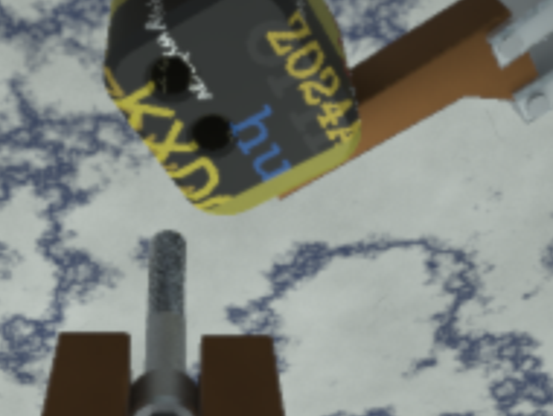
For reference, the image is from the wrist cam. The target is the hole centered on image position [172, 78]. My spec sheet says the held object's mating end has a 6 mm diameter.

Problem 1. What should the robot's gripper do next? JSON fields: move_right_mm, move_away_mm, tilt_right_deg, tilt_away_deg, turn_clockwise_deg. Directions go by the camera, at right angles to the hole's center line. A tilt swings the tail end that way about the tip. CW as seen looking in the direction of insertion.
{"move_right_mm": -0.1, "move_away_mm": -12.6, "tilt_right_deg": 0, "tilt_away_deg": 0, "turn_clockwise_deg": 0}
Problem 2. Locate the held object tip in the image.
[168, 244]
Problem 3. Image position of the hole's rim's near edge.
[172, 59]
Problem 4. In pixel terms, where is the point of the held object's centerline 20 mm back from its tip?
[166, 329]
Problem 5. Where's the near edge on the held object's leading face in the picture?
[168, 229]
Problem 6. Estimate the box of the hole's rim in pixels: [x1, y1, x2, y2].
[150, 59, 193, 97]
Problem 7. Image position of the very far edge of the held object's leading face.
[168, 258]
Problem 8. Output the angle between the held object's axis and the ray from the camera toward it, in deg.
38
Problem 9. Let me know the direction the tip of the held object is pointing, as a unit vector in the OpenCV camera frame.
[0.00, -0.68, 0.74]
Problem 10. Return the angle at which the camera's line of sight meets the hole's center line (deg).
29
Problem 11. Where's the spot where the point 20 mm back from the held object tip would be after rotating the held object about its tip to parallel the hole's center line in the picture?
[166, 329]
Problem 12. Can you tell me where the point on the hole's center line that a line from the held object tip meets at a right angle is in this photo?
[169, 177]
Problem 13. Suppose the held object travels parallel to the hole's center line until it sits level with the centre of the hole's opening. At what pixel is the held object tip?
[170, 142]
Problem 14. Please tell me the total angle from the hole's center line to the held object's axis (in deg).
0
